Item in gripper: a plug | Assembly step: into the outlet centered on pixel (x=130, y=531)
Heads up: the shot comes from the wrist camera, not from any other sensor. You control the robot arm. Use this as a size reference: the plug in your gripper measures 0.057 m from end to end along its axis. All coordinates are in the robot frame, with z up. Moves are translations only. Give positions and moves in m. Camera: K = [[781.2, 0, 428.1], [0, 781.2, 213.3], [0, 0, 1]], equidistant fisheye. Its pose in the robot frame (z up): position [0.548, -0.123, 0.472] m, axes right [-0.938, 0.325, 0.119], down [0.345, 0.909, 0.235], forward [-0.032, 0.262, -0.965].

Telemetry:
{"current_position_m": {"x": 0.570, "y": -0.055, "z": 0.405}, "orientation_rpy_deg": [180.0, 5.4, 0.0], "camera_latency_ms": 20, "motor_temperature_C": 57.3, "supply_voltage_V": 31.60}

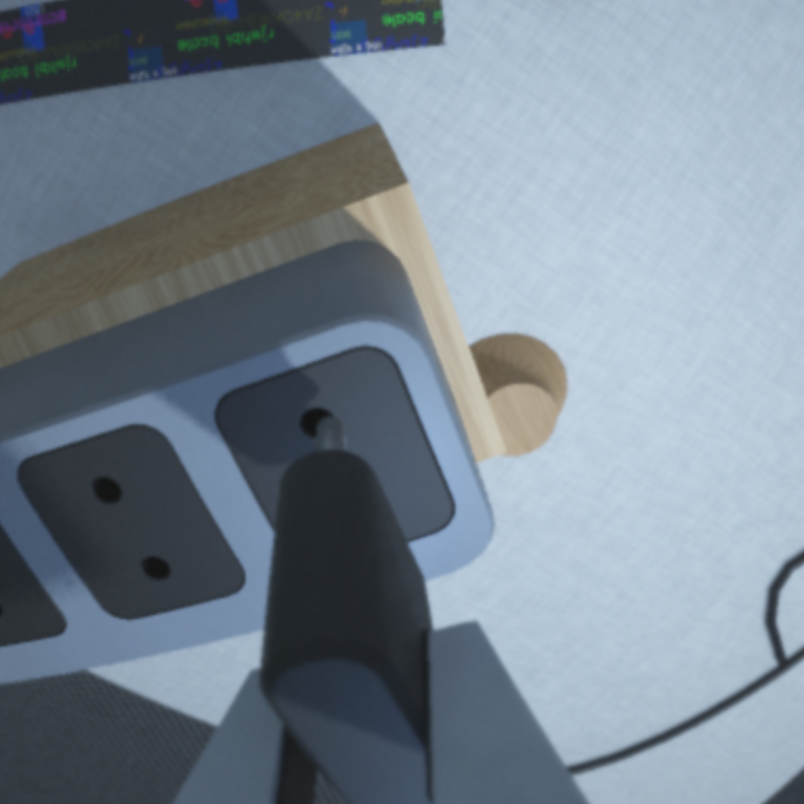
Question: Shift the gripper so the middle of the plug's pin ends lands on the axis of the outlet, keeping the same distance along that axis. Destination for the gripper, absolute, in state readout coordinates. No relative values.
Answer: {"x": 0.615, "y": -0.053, "z": 0.405}
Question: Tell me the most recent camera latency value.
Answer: 20 ms
